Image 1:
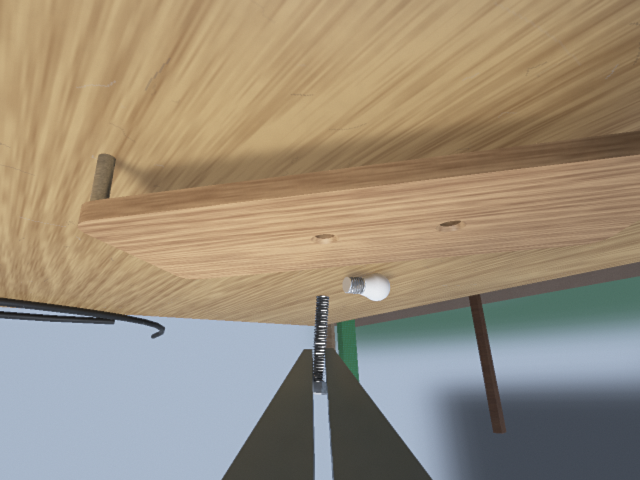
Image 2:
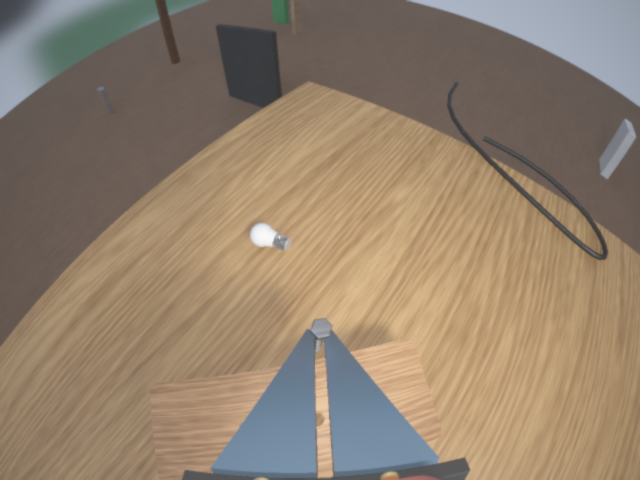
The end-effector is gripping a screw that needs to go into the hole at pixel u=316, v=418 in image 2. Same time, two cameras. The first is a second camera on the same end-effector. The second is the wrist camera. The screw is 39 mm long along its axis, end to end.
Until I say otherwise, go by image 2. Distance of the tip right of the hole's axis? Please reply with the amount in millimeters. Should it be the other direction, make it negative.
-1

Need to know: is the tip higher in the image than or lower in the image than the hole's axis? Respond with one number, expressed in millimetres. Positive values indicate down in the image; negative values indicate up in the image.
-41

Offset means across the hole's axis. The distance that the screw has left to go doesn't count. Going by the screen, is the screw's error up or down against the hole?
The error is up on the screen.

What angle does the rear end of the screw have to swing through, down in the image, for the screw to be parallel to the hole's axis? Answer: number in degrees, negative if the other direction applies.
0.2
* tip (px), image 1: (322, 296)
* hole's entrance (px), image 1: (325, 239)
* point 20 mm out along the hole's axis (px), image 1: (327, 296)
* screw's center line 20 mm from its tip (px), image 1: (319, 344)
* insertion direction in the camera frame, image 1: [-0.04, -0.94, 0.34]
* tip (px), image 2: (314, 348)
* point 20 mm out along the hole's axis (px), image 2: (315, 417)
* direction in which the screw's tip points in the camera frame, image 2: [-0.10, 0.57, 0.82]
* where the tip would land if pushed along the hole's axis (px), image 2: (315, 353)
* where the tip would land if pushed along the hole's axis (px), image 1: (321, 270)

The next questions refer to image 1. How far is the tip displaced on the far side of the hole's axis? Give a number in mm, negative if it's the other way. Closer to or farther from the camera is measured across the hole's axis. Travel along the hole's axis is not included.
41
